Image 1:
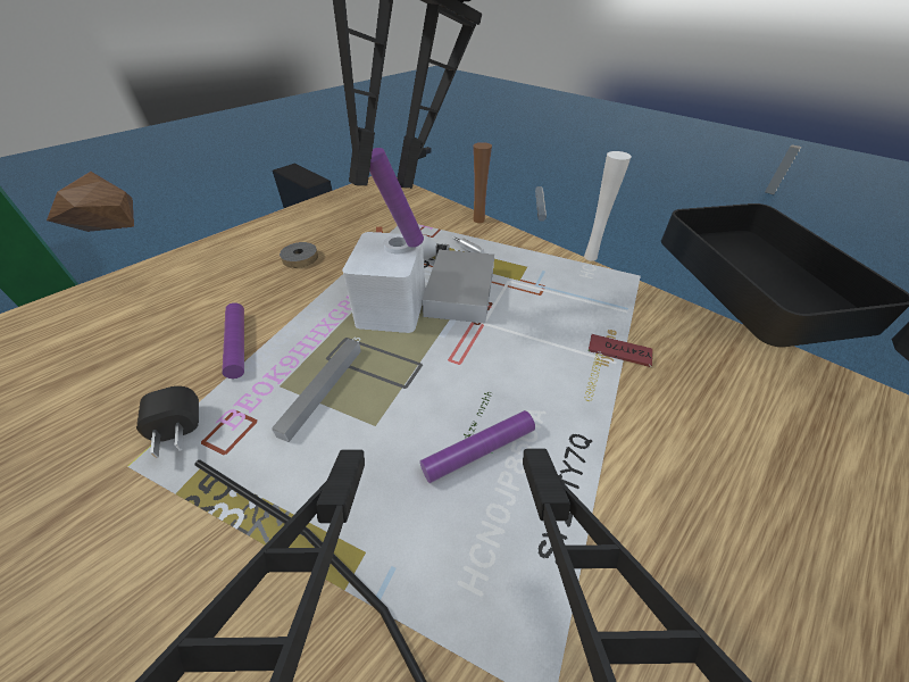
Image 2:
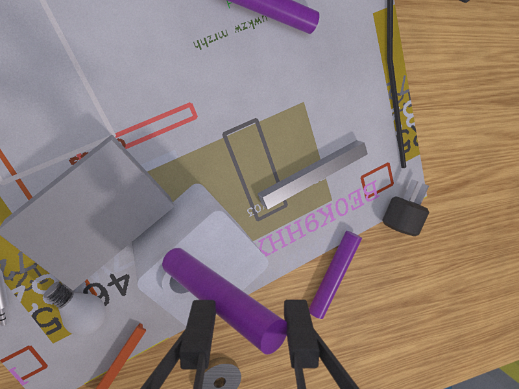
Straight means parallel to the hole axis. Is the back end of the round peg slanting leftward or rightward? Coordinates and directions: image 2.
It slants rightward.

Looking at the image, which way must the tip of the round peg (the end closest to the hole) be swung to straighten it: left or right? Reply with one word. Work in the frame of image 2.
right

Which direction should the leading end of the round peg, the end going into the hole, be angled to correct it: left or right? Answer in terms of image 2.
right

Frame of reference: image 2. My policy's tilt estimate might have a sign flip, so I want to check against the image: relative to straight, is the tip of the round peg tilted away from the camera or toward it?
The tip is tilted toward the camera.

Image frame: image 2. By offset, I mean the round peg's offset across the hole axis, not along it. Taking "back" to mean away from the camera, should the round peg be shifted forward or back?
back
